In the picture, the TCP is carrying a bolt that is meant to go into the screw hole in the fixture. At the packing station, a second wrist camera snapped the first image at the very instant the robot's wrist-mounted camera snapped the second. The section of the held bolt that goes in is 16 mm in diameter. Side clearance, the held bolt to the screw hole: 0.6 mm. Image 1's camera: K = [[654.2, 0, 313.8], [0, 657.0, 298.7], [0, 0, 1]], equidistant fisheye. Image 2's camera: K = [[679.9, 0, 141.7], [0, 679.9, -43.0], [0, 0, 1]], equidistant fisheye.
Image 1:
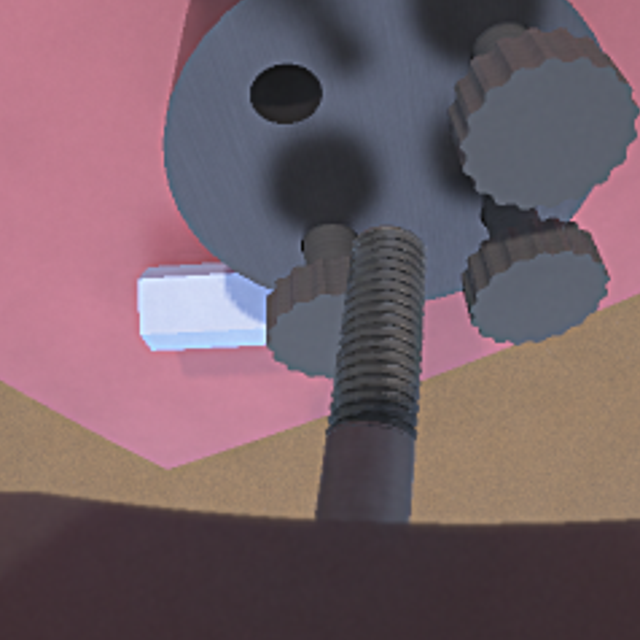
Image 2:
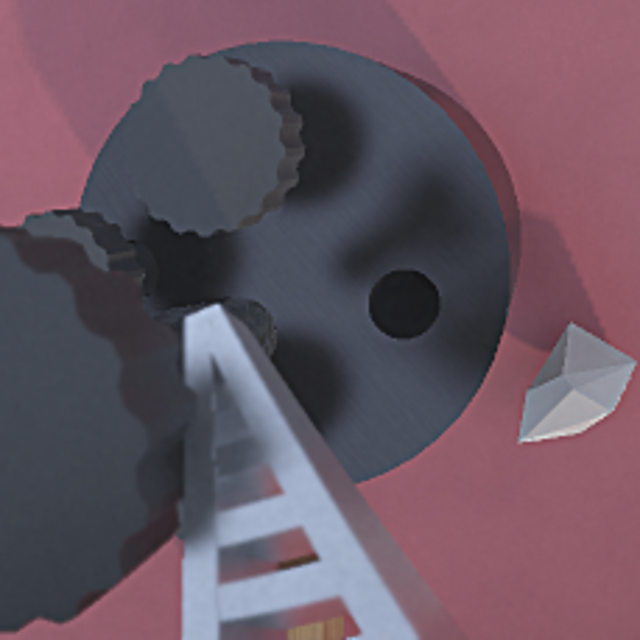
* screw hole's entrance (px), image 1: (286, 94)
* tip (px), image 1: (389, 249)
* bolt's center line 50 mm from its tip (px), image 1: (367, 477)
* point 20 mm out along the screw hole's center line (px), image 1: (289, 146)
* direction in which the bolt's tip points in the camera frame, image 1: [0.14, -0.80, 0.59]
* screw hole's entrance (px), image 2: (403, 304)
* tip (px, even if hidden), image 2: (238, 334)
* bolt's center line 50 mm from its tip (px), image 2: (123, 380)
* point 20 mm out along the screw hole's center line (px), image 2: (383, 327)
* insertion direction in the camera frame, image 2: [0.55, 0.23, 0.80]
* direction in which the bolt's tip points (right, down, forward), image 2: [0.41, 0.38, 0.83]
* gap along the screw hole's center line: 39 mm
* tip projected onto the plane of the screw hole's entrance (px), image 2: (308, 294)
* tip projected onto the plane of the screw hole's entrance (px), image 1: (366, 136)

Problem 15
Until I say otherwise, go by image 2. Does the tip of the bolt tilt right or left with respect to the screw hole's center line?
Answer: left

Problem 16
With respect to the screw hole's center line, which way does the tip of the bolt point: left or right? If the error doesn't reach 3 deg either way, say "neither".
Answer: left

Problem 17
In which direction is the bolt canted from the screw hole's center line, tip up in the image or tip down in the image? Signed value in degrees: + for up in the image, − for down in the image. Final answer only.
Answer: -7.7

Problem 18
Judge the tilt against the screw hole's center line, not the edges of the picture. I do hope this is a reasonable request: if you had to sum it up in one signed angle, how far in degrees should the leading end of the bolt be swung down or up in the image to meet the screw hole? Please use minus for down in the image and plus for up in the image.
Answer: +7.7°

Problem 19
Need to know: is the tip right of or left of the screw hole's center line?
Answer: left
